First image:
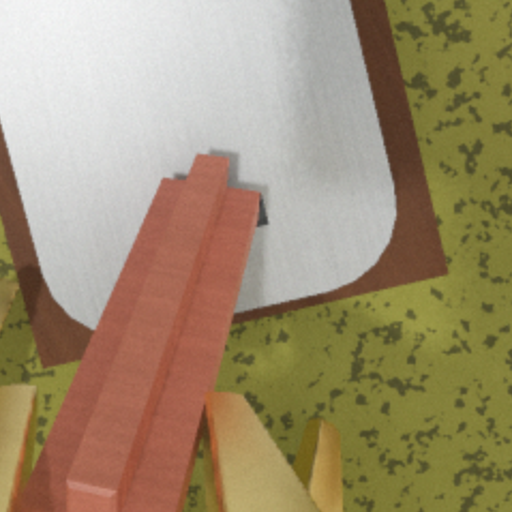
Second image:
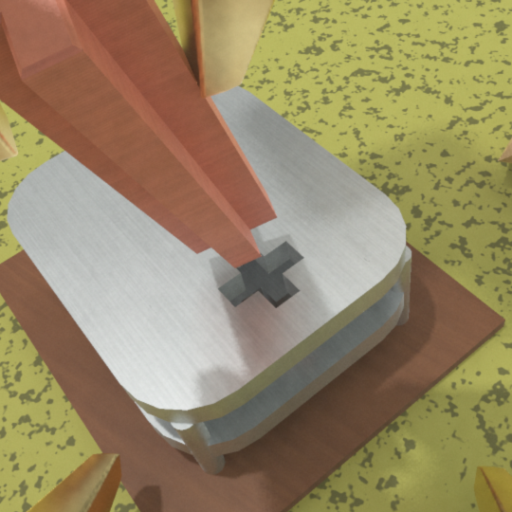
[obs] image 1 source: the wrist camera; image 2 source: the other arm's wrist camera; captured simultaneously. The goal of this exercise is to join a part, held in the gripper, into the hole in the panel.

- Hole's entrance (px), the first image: [218, 219]
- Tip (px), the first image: [210, 196]
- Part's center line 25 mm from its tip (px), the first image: [179, 285]
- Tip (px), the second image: [232, 223]
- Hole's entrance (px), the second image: [261, 273]
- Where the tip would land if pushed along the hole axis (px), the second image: [242, 255]
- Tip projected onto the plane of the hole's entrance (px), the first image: [209, 186]
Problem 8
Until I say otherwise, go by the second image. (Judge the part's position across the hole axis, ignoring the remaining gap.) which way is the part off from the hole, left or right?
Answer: left
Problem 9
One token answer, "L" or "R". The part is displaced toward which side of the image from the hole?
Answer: L
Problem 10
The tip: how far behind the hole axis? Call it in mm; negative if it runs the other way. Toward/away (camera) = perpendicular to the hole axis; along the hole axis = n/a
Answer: 5.7
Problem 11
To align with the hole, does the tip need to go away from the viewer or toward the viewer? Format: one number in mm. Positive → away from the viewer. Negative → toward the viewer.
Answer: -5.7
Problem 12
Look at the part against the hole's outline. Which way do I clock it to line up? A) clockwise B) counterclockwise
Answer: B
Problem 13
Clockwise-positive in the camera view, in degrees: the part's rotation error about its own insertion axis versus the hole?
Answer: 19°
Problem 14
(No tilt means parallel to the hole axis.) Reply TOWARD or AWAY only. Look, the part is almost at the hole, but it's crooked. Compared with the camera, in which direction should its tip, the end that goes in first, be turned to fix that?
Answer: TOWARD
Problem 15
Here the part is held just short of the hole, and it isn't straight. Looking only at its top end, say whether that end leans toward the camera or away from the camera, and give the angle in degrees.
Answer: Toward the camera, 23°
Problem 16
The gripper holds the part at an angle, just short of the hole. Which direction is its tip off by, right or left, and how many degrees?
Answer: Right, 8 degrees
